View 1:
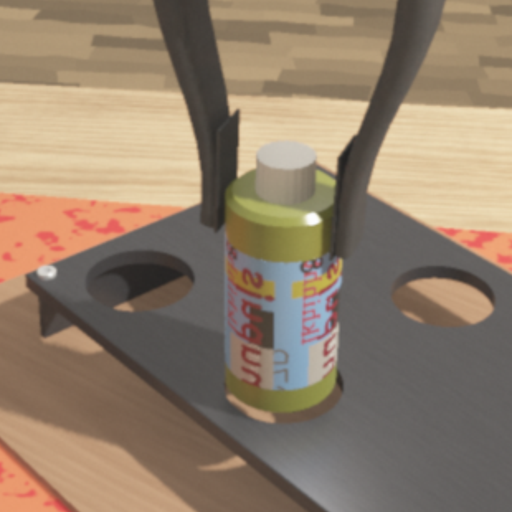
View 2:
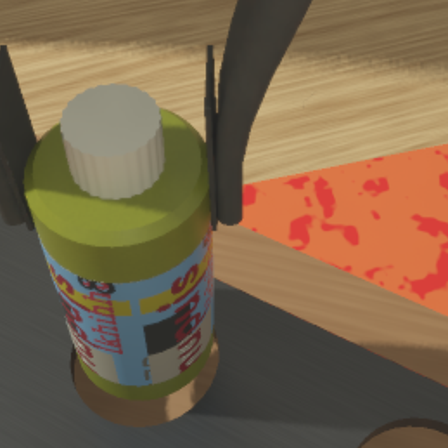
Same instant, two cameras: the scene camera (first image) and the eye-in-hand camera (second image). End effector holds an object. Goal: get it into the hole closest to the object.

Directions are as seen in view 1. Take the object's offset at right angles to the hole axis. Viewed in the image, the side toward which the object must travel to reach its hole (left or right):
Right
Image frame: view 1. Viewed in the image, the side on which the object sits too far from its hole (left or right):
Left
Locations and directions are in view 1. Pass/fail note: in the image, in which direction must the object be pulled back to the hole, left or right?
Right
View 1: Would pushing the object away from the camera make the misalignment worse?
No
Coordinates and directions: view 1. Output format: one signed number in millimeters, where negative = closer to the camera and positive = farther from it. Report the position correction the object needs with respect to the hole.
2.7
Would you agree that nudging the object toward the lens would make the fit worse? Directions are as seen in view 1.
Yes
